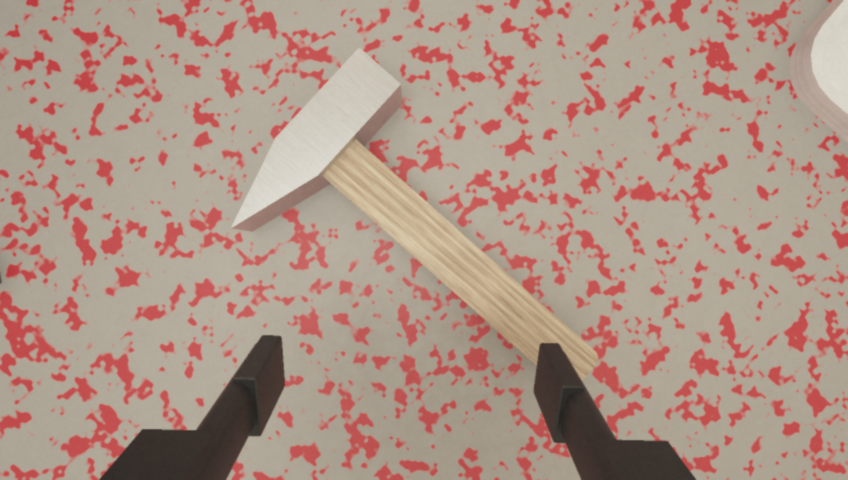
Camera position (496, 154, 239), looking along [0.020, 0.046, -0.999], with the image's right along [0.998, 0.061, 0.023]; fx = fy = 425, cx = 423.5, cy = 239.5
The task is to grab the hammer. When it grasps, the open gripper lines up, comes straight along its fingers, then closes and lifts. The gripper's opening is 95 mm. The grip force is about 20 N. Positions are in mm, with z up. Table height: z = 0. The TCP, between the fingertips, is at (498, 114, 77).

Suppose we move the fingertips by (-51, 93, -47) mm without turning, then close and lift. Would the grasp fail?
Yes.
